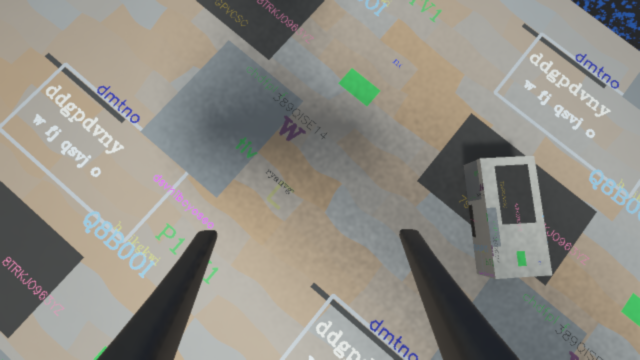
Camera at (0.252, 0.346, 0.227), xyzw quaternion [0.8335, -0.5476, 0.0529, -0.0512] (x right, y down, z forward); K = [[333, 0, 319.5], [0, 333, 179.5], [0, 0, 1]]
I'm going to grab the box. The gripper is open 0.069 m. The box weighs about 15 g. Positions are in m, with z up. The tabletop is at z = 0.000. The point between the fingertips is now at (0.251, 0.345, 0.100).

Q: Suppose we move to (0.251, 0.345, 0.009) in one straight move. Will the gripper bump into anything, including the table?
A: No

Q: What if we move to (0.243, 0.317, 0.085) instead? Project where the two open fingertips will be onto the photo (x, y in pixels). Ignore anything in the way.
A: (282, 278) and (446, 277)

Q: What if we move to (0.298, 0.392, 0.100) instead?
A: (163, 77) and (335, 78)

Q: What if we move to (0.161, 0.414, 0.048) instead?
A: (40, 344) and (181, 342)

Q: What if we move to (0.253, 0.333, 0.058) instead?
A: (264, 238) and (401, 238)

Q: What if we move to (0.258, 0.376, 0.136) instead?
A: (93, 166) and (343, 166)

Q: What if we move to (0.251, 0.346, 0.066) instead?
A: (235, 232) and (380, 231)
